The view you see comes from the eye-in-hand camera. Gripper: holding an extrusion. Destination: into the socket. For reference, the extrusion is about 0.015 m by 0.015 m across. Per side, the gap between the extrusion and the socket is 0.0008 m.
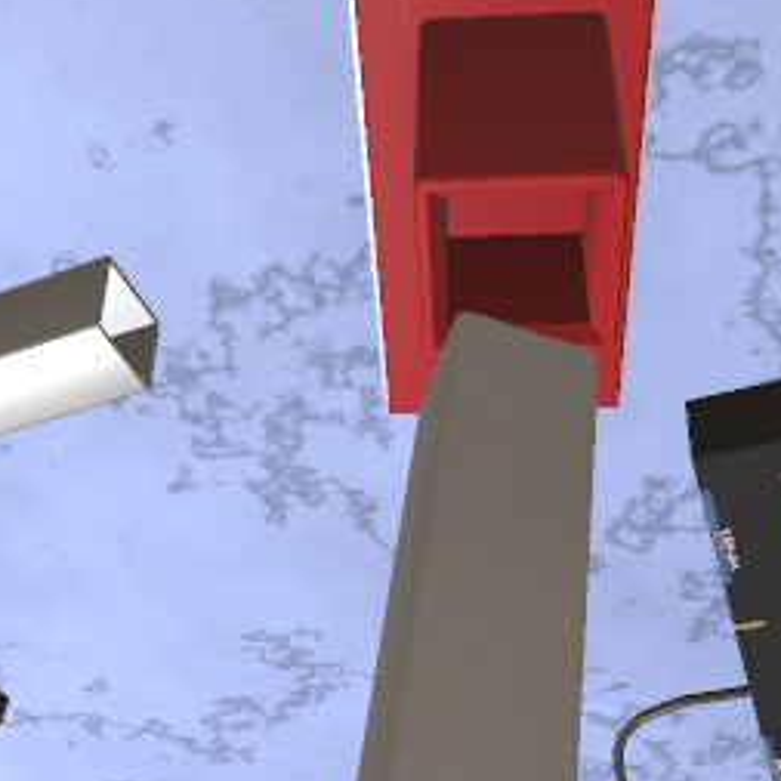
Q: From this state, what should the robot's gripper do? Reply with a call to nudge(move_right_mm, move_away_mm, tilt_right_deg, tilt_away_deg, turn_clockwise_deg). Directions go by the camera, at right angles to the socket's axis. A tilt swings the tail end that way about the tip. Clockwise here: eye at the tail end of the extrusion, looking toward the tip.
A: nudge(2.0, 0.5, 6, 0, -19)
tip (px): (506, 389)
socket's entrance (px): (520, 271)
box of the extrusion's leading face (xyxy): [415, 308, 602, 462]
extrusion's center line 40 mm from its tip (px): (471, 694)
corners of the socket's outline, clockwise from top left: (442, 205), (599, 199), (591, 331), (447, 336)
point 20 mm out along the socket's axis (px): (525, 387)
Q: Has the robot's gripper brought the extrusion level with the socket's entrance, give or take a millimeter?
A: no
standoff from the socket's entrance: 20.6 mm
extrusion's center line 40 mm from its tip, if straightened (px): (516, 696)
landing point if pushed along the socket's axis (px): (501, 269)
